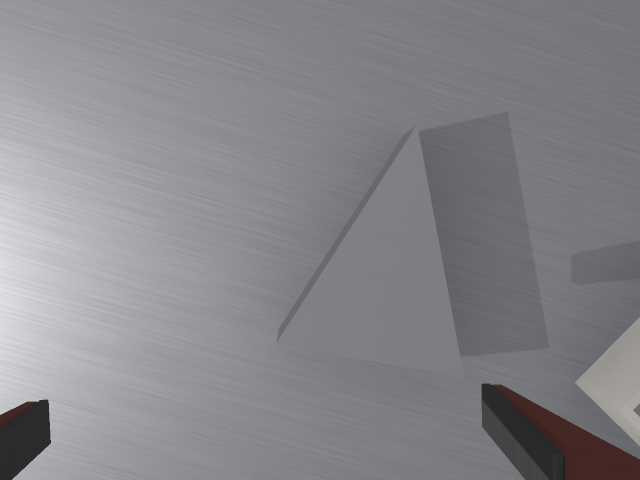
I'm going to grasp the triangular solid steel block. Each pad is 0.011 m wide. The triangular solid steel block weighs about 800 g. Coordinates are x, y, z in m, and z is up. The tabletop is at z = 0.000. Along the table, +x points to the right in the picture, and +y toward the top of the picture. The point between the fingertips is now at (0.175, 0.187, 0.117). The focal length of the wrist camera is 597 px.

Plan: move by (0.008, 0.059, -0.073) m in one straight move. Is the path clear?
Yes.

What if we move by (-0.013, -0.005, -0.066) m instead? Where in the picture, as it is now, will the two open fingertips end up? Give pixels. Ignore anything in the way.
(91, 368) and (387, 358)
